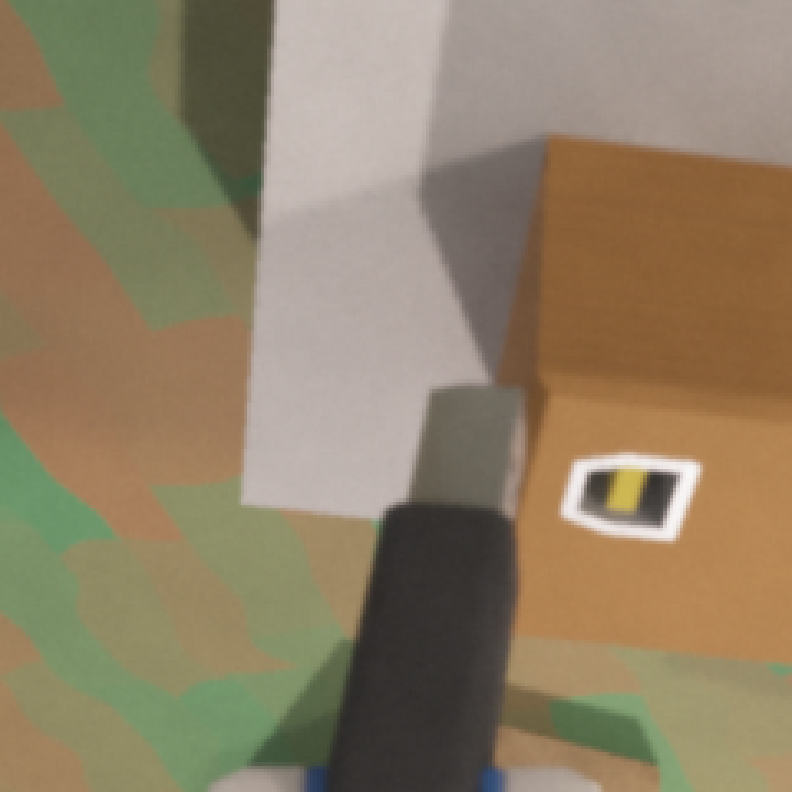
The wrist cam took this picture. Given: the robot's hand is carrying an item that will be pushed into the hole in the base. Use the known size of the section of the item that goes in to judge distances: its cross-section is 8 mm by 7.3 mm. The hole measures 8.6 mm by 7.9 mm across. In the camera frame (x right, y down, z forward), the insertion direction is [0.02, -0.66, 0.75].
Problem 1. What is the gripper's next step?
Swing the item's back end 5° to the right and 3° toward the viewer, pivoting on its tip. Roll it 10° clockwise, as seen from its back end. Move the item 12.4 mm to the right and 11.1 mm away from the viewer. Then slide it straight in.
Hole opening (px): (627, 495)
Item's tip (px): (478, 412)
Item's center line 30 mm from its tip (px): (409, 783)
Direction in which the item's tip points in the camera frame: [0.11, -0.68, 0.72]
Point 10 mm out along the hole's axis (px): (627, 601)
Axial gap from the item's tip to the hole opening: 0.6 mm
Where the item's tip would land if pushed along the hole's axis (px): (478, 406)
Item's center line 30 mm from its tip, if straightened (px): (449, 776)
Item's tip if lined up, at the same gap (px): (627, 501)
